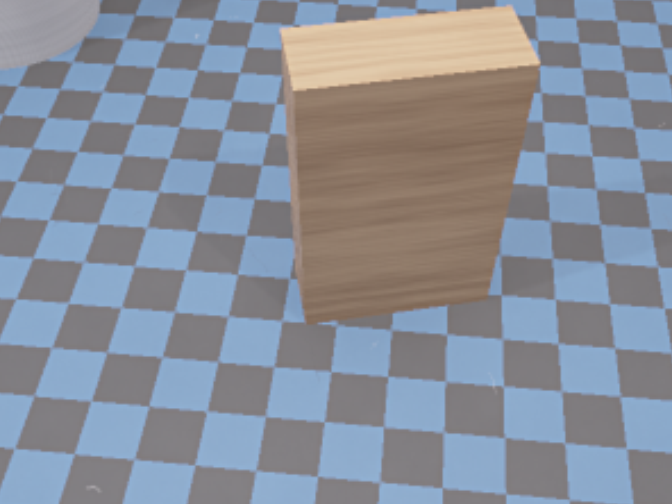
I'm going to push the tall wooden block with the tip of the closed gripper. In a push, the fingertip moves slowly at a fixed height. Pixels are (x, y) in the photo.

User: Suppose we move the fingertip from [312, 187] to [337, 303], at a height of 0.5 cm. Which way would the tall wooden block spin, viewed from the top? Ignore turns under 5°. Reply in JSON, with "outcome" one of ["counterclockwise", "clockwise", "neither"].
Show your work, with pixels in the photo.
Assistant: In the photo, it goes mostly down.
The center of mass is at [397, 182]. Projected to the push's height, it's at [390, 272].
The push's line passes left of the center of mass.
Pushing down, left of the center of mass, turns it counterclockwise.
Answer: {"outcome": "counterclockwise"}
